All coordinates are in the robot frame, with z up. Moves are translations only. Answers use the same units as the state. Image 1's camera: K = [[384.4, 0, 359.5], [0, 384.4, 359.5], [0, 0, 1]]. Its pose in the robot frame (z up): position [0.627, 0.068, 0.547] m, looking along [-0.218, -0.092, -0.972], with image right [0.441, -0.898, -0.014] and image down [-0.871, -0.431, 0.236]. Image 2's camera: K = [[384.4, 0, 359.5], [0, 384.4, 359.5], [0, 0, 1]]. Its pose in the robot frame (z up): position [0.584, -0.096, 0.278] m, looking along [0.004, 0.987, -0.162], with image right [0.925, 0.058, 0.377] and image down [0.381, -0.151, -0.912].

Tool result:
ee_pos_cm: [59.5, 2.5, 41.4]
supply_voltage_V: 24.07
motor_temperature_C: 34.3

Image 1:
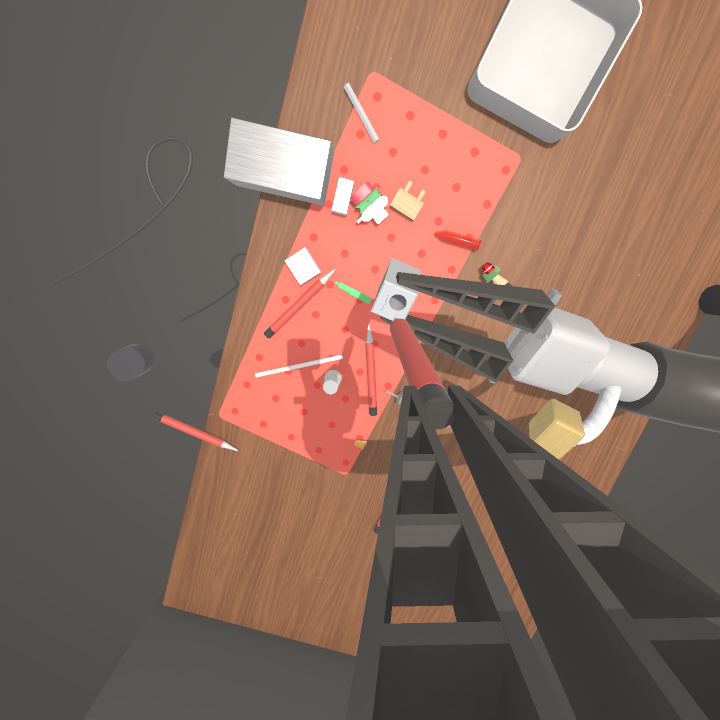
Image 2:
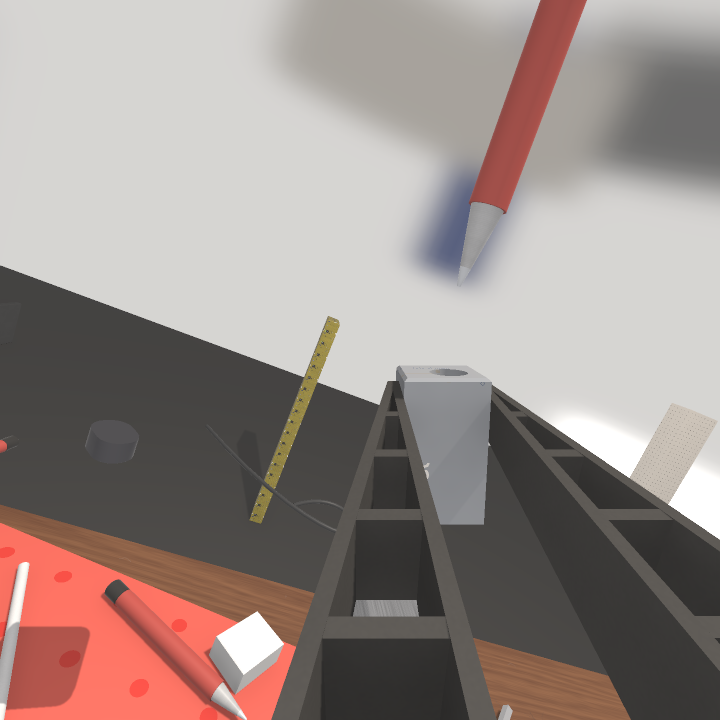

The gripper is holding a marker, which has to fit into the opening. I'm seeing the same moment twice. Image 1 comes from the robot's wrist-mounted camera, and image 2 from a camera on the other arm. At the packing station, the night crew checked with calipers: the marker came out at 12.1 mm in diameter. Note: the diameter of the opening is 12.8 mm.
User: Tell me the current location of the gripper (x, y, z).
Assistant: [59.5, 2.5, 41.4]
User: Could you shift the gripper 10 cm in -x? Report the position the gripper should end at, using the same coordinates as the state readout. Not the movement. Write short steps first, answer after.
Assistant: Now at [59.5, 2.5, 41.4]
Move by [-10.0, 0.0, 0.0]
x: 59.5 - 10.0 = 49.5
y: 2.5 + 0.0 = 2.5
z: 41.4 + 0.0 = 41.4
Answer: [49.5, 2.5, 41.4]
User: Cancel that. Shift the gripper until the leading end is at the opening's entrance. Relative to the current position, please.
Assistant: [0.9, 0.0, -2.8]
